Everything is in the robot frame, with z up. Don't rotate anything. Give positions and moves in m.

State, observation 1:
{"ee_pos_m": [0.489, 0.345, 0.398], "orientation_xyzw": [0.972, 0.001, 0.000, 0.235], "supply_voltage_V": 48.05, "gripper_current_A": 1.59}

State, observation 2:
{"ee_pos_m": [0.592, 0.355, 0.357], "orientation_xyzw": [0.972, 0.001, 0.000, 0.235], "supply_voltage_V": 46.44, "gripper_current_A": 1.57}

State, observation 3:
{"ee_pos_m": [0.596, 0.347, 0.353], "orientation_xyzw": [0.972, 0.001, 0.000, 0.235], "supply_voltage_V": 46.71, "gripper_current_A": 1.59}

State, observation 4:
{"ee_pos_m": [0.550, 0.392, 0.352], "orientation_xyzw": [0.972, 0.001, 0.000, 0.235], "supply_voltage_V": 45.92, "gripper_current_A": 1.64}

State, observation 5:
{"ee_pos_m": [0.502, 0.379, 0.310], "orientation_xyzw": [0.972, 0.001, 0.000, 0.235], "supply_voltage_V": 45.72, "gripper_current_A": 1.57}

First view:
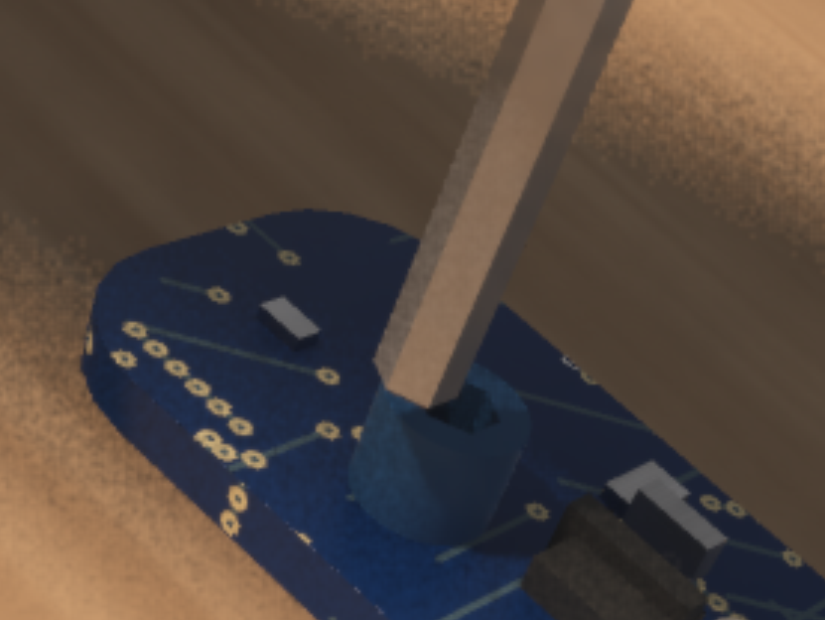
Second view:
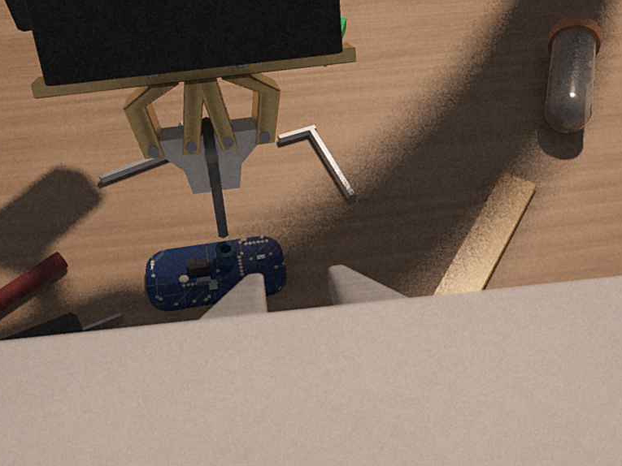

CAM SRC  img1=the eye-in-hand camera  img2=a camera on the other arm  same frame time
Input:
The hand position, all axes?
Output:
[0.502, 0.379, 0.310]
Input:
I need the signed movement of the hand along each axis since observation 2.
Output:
[-0.090, 0.024, -0.047]
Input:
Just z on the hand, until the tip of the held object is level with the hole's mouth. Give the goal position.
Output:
[0.502, 0.379, 0.306]
